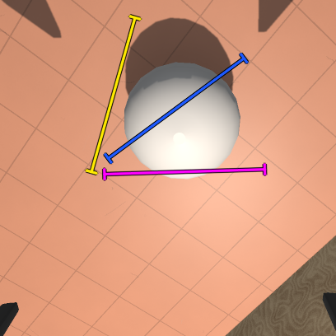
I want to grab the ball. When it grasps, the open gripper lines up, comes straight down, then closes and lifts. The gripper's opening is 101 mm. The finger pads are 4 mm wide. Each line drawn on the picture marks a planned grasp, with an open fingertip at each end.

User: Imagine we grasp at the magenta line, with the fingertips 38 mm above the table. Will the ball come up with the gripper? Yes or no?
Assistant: No
